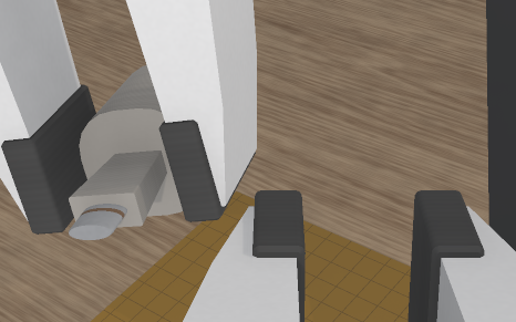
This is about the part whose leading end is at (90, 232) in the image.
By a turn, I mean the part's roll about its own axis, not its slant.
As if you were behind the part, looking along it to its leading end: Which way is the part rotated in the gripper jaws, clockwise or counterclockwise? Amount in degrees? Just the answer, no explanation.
counterclockwise, 1 deg
